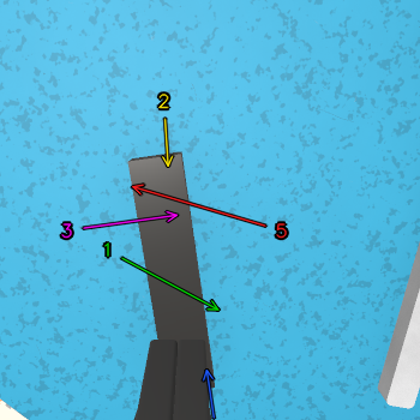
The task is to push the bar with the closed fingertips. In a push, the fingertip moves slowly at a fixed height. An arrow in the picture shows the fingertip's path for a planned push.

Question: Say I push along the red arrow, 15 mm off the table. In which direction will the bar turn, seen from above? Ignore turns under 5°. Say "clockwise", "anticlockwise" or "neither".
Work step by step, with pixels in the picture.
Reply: The push goes from [265, 225] to [132, 186].
In the picture, it goes mostly left.
The center of mass is at [174, 274].
The push's line passes above the center of mass.
Pushing left, above the center of mass, turns it counterclockwise.
Answer: anticlockwise
